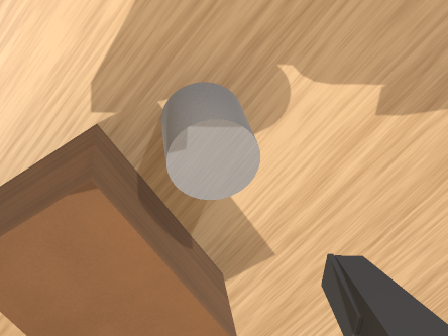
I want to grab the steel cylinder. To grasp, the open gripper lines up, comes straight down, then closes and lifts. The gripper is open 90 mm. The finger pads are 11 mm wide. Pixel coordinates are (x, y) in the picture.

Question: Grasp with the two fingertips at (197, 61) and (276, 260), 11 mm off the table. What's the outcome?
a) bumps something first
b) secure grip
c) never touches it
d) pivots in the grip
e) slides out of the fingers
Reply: b
